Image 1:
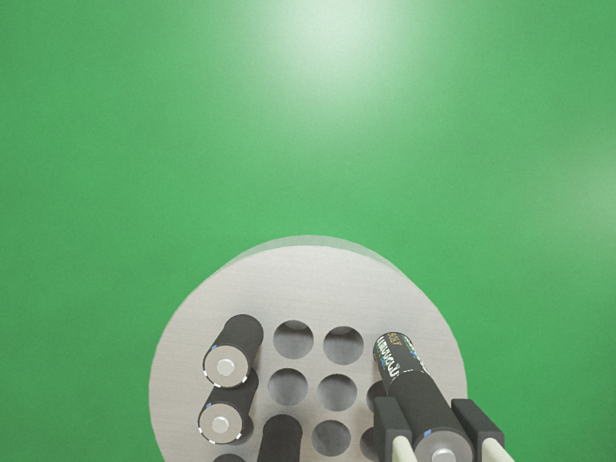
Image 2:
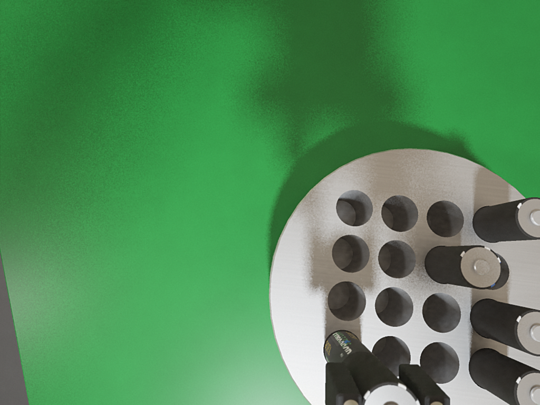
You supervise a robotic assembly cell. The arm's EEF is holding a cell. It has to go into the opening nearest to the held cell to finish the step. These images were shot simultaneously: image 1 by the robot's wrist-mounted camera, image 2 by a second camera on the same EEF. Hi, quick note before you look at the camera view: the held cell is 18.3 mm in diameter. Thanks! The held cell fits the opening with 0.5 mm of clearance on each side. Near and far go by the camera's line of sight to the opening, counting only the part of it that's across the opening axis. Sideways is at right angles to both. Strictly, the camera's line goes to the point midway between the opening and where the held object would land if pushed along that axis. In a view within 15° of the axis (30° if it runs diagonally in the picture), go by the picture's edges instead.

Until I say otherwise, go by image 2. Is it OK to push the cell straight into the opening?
Yes. It's lined up and straight, so push it straight in.
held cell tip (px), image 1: [393, 351]
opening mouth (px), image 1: [393, 351]
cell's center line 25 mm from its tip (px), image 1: [406, 380]
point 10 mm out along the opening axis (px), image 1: [398, 362]
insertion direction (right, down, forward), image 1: [0.01, -0.11, 0.99]
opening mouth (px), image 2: [342, 350]
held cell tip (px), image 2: [343, 350]
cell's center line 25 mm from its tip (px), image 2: [356, 368]
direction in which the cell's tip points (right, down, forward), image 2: [0.00, 0.15, 0.99]
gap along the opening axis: 0.1 mm
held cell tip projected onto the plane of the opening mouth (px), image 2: [343, 350]
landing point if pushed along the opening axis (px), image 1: [393, 351]
